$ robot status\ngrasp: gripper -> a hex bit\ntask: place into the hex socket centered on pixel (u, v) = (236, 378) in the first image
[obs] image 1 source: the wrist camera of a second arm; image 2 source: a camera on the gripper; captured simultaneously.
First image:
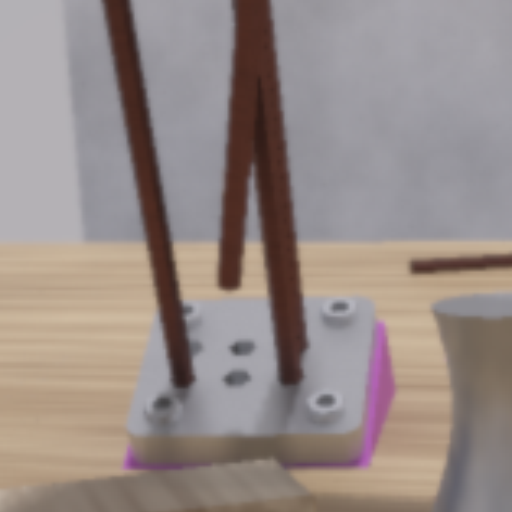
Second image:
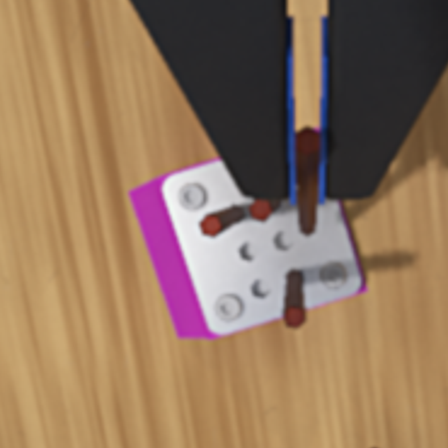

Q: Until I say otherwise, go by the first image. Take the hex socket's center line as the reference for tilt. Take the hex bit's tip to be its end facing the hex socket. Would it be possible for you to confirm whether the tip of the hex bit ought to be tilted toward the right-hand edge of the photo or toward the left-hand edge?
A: It ought to be tilted toward the right-hand edge.

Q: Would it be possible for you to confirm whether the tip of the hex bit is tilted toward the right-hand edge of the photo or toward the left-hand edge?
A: It is tilted toward the left-hand edge.

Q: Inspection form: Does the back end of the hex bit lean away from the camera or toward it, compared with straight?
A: The back end leans 5° toward the camera.

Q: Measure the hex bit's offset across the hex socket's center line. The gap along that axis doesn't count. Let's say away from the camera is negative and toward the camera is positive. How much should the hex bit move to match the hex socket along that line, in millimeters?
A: -6.3 mm

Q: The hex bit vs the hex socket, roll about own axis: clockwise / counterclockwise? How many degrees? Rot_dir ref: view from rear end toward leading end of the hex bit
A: Unclear from this view: probably between 22° clockwise and 10° counterclockwise. I'd look again from closer, or from another side.
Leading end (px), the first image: x=228, y=285
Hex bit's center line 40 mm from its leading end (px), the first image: x=248, y=26
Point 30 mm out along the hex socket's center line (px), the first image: x=211, y=207
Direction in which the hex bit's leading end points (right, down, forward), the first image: [-0.08, 0.62, 0.78]
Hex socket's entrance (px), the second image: x=282, y=240
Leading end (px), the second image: x=307, y=227
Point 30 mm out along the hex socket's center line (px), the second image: x=280, y=249
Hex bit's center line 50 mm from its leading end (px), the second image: x=307, y=172
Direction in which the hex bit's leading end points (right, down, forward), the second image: [0.00, 0.02, 1.00]
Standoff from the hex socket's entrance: 21.1 mm
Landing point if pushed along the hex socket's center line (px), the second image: x=306, y=223
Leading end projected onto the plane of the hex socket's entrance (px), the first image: x=245, y=402
